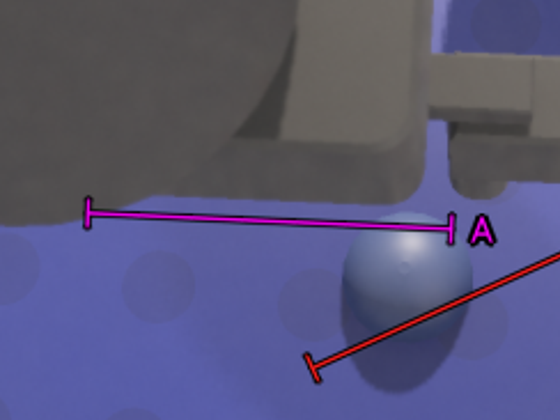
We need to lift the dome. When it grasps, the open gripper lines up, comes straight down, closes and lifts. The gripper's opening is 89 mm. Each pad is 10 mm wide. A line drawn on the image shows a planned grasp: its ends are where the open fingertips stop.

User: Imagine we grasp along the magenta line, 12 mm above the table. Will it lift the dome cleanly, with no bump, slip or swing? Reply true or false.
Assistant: false
